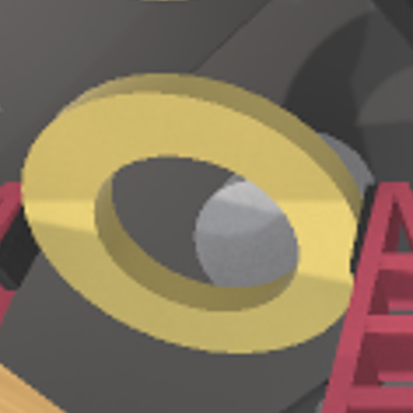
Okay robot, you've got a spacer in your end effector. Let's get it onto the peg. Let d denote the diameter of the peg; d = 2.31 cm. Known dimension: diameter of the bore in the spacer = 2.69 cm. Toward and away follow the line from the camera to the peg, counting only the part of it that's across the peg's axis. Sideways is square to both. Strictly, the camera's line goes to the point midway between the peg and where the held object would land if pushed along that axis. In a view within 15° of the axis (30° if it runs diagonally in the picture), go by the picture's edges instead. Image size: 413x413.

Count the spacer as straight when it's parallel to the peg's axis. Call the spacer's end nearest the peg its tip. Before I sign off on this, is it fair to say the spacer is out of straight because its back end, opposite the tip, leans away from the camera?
Yes
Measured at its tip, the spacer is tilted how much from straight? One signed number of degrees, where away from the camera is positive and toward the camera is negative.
-9°
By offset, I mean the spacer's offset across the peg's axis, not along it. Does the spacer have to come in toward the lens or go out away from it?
out
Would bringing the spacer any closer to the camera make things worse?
Yes
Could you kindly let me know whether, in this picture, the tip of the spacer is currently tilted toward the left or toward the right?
The tip is tilted toward the left.
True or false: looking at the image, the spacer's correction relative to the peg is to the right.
True
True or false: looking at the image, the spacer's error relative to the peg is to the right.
False
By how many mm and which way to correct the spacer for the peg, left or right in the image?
9 mm right
